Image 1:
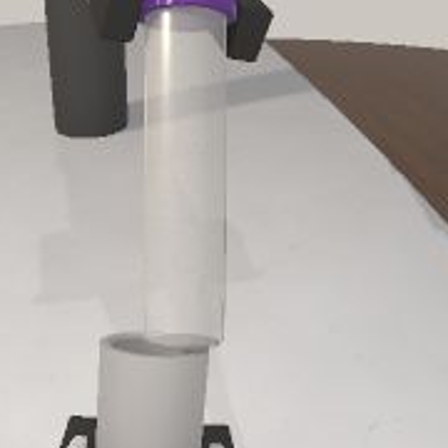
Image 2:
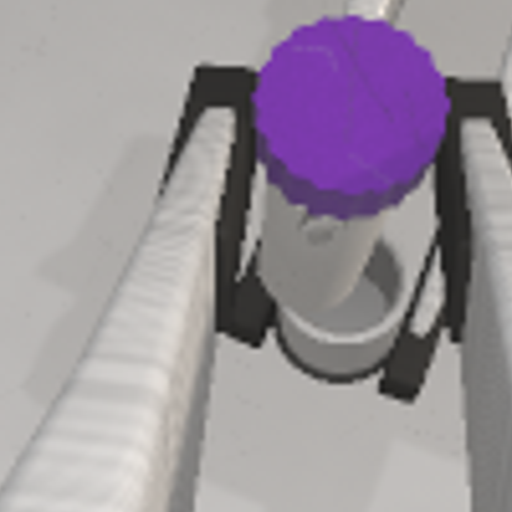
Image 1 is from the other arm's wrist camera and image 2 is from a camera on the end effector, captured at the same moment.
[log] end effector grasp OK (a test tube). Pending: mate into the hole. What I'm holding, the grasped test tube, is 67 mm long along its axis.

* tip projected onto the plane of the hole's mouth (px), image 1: x=183, y=345
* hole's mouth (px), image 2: x=344, y=277
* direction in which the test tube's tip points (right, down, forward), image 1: [-0.01, 0.99, 0.11]
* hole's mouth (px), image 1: x=154, y=343
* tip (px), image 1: x=184, y=342
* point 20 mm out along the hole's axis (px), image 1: x=162, y=231
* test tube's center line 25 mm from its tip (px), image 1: x=185, y=201
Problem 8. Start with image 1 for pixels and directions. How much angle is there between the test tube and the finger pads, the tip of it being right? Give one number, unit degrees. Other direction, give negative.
4
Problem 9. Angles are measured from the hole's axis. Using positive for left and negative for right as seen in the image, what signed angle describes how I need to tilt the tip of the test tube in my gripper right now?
3°
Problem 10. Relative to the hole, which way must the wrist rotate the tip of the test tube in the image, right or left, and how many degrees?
Left, 3 degrees
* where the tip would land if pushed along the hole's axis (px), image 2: x=309, y=266
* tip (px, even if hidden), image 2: x=309, y=265
